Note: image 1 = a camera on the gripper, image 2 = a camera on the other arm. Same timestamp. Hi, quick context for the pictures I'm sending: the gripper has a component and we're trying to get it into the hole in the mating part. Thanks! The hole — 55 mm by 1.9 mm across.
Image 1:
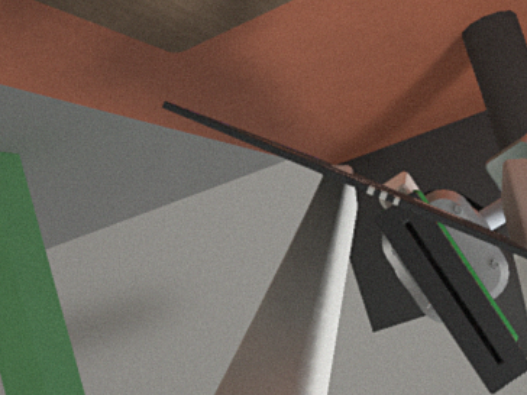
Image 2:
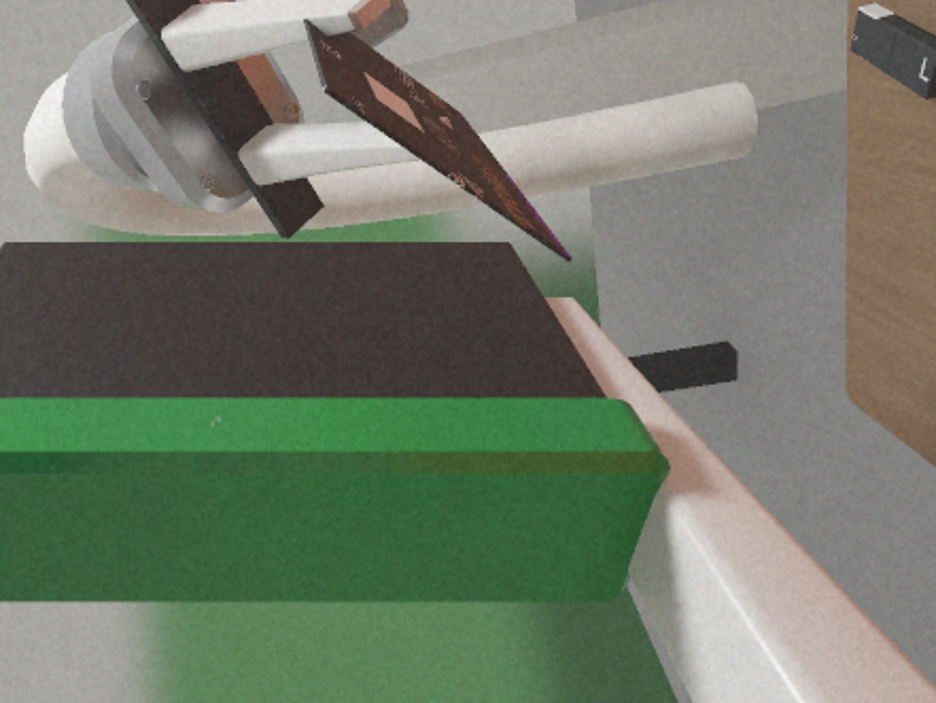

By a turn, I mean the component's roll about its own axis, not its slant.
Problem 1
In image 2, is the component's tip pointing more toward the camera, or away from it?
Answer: toward

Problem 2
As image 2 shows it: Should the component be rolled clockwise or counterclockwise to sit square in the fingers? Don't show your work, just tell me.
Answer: clockwise

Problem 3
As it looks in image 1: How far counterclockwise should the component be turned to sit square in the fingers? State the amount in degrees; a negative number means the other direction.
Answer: 25

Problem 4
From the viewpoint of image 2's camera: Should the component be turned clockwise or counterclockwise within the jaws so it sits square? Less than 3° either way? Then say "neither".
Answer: clockwise
